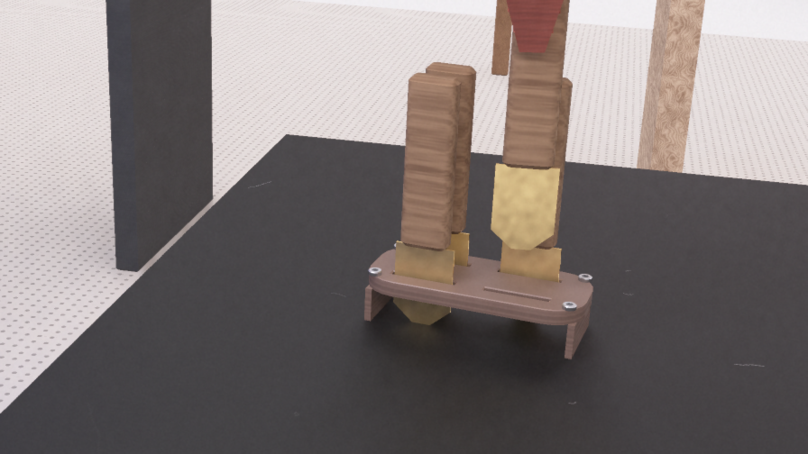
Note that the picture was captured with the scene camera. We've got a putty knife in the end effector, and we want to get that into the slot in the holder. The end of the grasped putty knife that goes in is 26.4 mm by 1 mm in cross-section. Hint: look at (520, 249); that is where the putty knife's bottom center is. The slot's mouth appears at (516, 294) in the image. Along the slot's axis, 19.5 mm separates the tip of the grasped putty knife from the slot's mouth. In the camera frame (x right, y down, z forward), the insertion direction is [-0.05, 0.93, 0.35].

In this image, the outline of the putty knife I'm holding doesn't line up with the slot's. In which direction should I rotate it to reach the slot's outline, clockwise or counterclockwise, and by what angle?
Clockwise, 13°.
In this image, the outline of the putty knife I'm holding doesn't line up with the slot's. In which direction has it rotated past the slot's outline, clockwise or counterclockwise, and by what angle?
Counterclockwise, 13°.
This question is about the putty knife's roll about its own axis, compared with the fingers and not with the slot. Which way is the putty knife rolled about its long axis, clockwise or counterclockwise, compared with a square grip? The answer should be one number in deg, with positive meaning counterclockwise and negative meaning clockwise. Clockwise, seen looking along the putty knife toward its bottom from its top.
0
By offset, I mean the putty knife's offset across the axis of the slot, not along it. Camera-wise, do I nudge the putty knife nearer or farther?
nearer
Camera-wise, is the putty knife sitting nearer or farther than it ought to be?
farther
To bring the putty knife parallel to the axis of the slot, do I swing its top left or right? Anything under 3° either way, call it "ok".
ok
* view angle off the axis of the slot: 67°
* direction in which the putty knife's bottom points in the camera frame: [-0.05, 0.93, 0.35]
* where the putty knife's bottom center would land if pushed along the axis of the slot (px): (516, 291)
